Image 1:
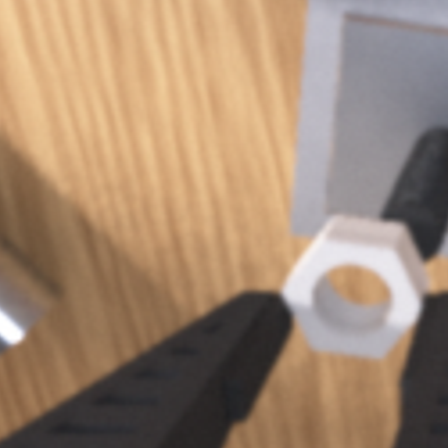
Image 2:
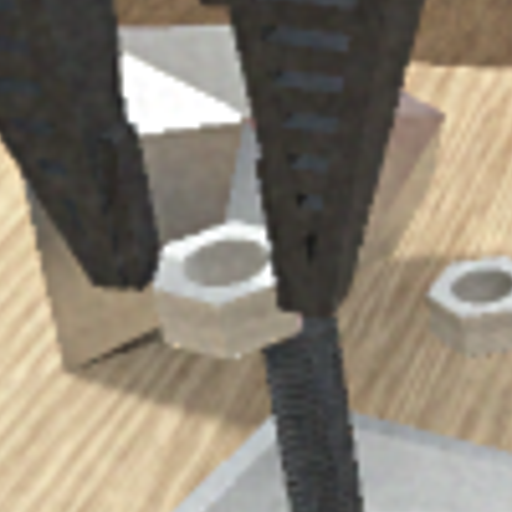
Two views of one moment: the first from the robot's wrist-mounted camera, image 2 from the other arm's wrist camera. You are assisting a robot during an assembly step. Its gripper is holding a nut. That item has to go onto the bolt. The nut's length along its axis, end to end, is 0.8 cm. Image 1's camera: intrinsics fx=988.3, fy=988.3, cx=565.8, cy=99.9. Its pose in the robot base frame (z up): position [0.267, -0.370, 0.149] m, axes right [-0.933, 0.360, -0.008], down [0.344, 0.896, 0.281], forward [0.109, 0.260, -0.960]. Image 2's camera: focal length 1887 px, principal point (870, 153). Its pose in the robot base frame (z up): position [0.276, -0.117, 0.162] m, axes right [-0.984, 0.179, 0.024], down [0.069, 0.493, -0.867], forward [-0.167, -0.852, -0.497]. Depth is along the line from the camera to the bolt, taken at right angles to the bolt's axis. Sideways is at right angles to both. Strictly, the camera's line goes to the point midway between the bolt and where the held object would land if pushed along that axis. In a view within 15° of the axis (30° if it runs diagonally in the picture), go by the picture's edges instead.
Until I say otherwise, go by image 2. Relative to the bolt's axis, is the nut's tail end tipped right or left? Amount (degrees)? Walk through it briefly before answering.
Leading end at (236, 318)
10 mm back along its center line: (224, 251)
If it were straight, that would be at (224, 251)
The difference has a component of 0.1 px right
At about 8.59 px/mm, that's 0.1 / 8.59 = 0.0 mm
Its tail end leans asin(0.0 / 10) = 0° that way
=> 0 deg
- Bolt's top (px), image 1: (409, 236)
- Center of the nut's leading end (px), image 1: (365, 271)
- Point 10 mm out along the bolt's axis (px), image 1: (396, 268)
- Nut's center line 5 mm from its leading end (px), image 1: (357, 288)
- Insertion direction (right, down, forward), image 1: [0.01, -0.28, 0.96]
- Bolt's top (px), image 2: (297, 320)
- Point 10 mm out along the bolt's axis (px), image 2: (287, 254)
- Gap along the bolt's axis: 2.3 mm
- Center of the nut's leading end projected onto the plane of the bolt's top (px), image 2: (238, 332)
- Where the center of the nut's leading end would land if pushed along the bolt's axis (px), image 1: (368, 264)
